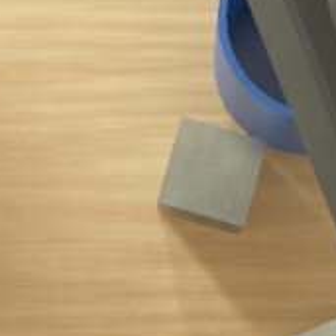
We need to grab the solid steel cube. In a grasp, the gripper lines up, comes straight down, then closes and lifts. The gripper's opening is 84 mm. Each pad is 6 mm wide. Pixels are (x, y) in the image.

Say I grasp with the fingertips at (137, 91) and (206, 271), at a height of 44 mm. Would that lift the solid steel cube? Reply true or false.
false
